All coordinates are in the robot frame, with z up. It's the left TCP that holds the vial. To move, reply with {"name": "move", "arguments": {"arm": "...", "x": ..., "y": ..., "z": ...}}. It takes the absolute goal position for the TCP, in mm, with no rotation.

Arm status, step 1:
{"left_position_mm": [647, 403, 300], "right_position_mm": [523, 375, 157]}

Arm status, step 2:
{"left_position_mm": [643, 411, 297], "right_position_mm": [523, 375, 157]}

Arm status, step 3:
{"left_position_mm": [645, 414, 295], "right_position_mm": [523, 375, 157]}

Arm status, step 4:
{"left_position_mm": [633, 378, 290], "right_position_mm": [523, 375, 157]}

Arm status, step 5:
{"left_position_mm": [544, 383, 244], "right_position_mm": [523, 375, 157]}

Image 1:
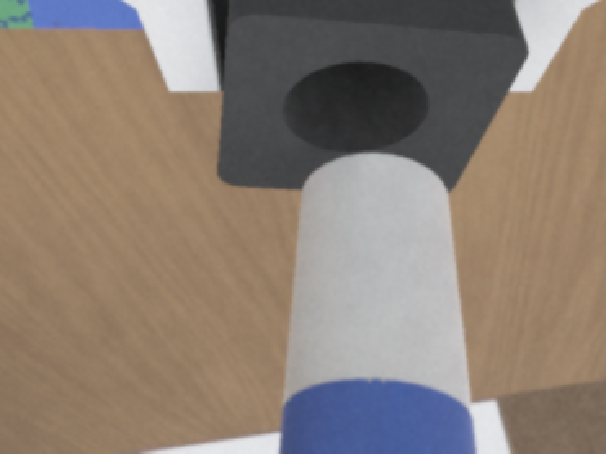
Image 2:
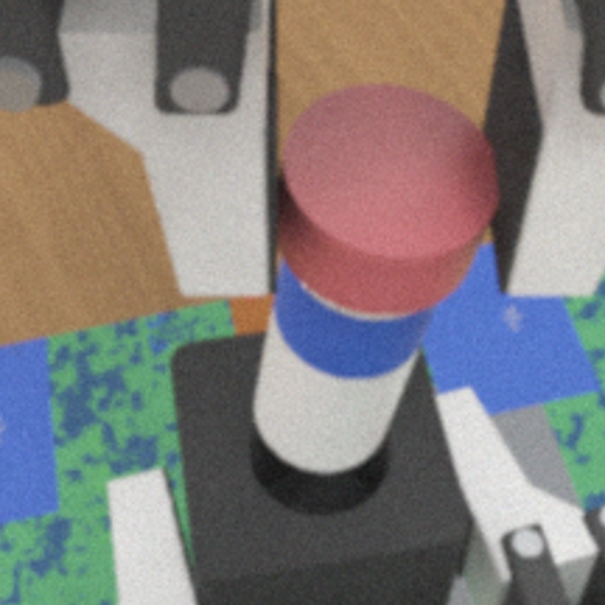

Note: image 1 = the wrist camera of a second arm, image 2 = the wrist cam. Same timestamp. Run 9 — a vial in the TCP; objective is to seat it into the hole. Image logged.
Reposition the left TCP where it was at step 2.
{"name": "move", "arguments": {"arm": "left", "x": 643, "y": 411, "z": 297}}
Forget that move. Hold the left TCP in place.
{"name": "move", "arguments": {"arm": "left", "x": 544, "y": 383, "z": 244}}
